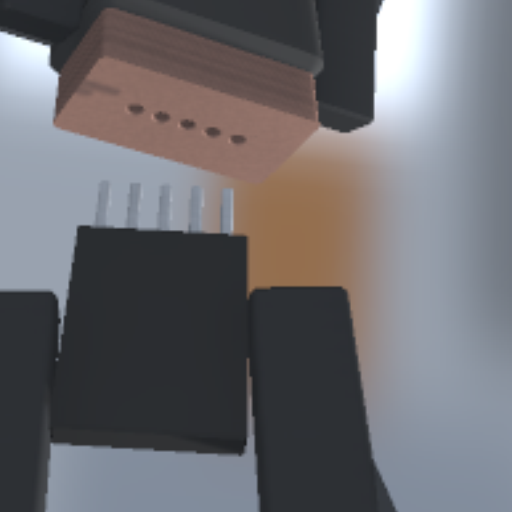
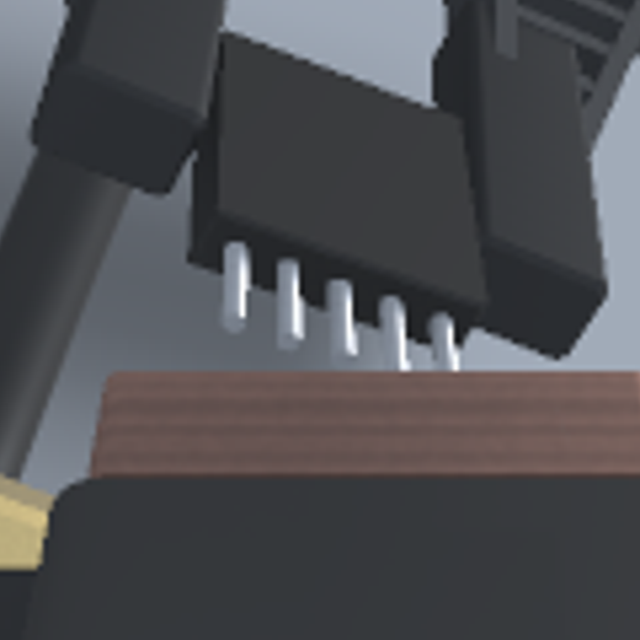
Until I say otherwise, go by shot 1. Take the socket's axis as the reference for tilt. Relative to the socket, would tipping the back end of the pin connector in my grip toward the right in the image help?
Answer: Yes
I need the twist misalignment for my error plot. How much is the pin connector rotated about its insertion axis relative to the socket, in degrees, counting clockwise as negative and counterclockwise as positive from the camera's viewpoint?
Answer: 26°
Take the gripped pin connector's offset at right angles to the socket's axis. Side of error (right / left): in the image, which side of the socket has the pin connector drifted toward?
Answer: Left
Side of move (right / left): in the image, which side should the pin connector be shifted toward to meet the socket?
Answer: Right
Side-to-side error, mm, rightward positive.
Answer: -2.3 mm
